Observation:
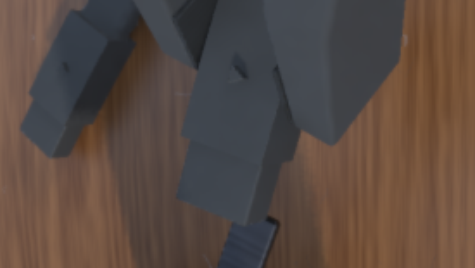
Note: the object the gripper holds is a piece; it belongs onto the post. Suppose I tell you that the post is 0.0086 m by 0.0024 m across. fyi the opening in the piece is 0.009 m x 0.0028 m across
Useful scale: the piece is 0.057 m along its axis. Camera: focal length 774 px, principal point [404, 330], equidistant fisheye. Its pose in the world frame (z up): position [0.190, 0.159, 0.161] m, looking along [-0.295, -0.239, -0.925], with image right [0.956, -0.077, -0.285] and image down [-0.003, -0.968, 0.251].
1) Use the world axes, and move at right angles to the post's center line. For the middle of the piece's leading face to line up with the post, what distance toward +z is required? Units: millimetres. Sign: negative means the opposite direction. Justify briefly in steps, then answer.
Move to the right ≈ 6.7 mm, along [0.80, -0.43, -0.41]
Move further from the camera ≈ 10.2 mm, along [-0.36, 0.20, -0.91]
z: 6.7 × -0.41 + 10.2 × -0.91 = -12.0 mm
Answer: -12.0

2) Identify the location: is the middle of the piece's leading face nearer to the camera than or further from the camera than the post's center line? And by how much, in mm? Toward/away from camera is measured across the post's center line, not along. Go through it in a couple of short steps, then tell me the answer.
Leading end at [220, 209], post at [260, 212]
Gap along the axis ≈ 1.2 mm
Pushed straight on, it lands at [218, 215]
Its miss has a component of 17.2 px nearer to the camera
Scale that way ≈ 1.69 px/mm
Offset = 17.2 / 1.69 = 10.2 mm
Answer: Nearer, 10.2 mm

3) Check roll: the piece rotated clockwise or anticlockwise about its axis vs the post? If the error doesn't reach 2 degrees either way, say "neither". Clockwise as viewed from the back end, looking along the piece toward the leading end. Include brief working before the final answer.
Across its leading end, its midline runs from [186, 195] to [256, 224]
Matched to the post, that would run from [186, 195] to [256, 224]
So it's rolled about 0°
Answer: neither

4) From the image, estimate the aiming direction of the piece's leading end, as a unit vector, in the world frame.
[-0.41, -0.91, -0.01]

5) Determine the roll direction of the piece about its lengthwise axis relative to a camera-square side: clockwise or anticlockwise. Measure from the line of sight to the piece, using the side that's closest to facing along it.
Clockwise

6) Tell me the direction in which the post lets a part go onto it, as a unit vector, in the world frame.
[-0.48, -0.88, 0.00]

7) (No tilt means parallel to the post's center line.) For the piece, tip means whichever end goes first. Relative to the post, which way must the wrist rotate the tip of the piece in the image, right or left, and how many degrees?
Left, 4 degrees

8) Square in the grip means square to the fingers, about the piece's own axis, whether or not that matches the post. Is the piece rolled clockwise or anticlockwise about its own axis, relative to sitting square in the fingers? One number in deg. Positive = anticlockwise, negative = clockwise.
0

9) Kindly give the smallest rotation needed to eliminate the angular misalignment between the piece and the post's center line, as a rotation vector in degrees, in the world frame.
[-1, 0, -4]

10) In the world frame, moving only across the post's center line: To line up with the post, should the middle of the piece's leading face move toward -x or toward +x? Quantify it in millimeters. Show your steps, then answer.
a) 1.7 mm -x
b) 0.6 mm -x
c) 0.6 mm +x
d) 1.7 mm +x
Move to the right ≈ 6.7 mm, along [0.80, -0.43, -0.41]
Move further from the camera ≈ 10.2 mm, along [-0.36, 0.20, -0.91]
x: 6.7 × 0.8 + 10.2 × -0.36 = 1.7 mm
Answer: d

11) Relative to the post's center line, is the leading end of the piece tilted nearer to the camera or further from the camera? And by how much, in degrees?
Nearer, 1 degree

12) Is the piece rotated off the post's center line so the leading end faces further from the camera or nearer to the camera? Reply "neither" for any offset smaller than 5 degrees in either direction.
neither
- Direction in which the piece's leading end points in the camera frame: [-0.31, 0.88, 0.35]
